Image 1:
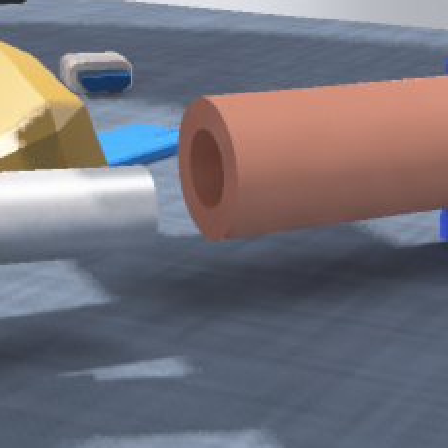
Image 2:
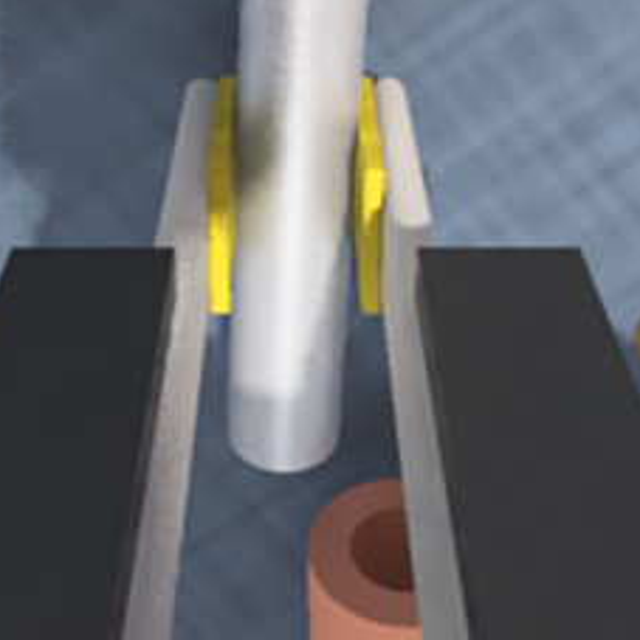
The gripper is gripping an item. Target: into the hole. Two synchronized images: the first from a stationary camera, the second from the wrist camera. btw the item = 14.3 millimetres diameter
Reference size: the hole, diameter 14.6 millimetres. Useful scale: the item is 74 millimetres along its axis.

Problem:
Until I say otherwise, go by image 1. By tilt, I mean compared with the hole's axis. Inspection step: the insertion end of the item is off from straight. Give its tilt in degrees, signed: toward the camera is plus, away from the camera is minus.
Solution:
3°
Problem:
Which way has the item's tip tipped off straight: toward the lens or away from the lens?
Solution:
Toward the lens, by 3°.
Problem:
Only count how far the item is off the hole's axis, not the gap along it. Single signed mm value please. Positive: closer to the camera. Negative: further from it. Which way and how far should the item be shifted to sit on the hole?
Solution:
-15
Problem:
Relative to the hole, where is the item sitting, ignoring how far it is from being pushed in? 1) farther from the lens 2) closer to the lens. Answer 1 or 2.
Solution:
2
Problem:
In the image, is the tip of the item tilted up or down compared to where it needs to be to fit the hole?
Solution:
down
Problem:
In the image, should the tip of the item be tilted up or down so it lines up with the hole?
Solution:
up
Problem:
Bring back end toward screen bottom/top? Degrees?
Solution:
Toward screen bottom, 3°
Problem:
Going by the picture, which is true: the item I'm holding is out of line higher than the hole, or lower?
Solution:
lower
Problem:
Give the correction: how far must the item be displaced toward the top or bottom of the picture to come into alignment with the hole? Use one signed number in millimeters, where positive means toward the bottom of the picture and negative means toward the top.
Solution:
-5 mm
